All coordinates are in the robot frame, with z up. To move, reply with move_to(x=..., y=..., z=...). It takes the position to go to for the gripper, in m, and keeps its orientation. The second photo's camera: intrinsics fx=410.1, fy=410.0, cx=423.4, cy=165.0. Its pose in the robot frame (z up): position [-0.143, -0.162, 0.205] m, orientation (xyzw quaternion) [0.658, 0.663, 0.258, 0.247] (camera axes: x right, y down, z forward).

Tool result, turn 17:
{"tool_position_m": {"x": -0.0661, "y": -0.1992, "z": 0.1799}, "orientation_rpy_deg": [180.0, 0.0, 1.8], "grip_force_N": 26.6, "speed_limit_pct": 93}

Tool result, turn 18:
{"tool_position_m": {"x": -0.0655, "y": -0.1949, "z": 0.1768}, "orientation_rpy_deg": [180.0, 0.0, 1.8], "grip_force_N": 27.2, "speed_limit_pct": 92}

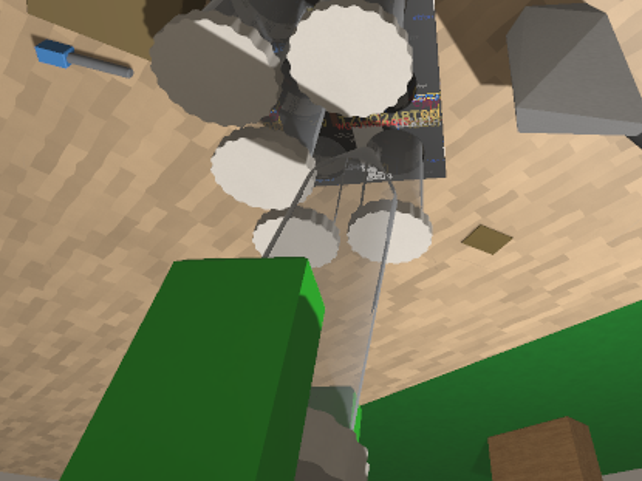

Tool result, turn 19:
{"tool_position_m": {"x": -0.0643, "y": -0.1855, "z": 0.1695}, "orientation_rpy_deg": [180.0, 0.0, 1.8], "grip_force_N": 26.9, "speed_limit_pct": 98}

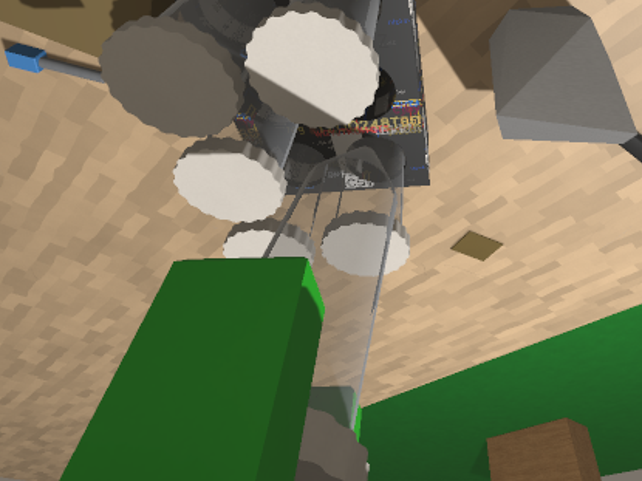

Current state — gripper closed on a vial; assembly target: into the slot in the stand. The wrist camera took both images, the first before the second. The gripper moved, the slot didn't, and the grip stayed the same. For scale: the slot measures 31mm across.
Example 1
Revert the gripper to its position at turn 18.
move_to(x=-0.0655, y=-0.1949, z=0.1768)

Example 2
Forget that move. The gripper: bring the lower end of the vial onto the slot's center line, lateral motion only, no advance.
move_to(x=-0.0624, y=-0.1919, z=0.1695)

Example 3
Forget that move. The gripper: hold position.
move_to(x=-0.0643, y=-0.1855, z=0.1695)
